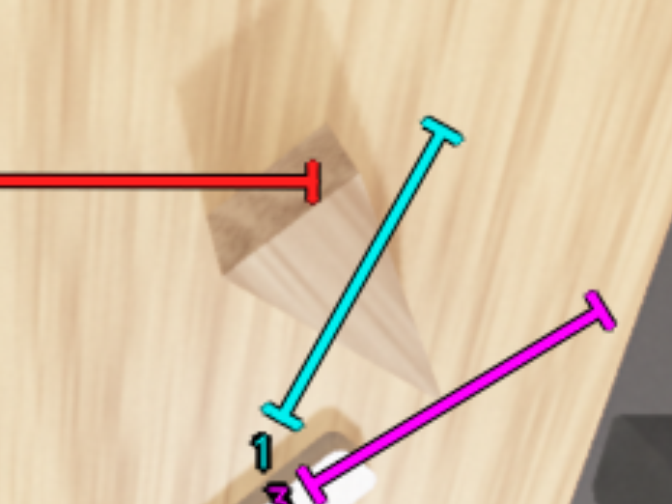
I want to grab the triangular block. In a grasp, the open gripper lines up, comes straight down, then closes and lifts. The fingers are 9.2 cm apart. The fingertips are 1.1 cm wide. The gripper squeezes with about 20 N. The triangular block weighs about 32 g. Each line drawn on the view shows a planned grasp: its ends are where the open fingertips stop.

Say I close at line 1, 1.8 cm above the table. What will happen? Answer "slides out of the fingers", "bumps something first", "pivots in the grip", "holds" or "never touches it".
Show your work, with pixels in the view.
Open fingertips: [282, 416] and [442, 130]
Way in: clear.
The fingers overlap it by 1.9 cm from their tips.
Width at the pads: 2.9 cm
Once gripped, the pads press on it about 15° from head-on.
Weight: about 32 g
Center of mass: [328, 257], 1.1 cm horizontally from the middle of where it's gripped
The pads can hold that.
Answer: holds
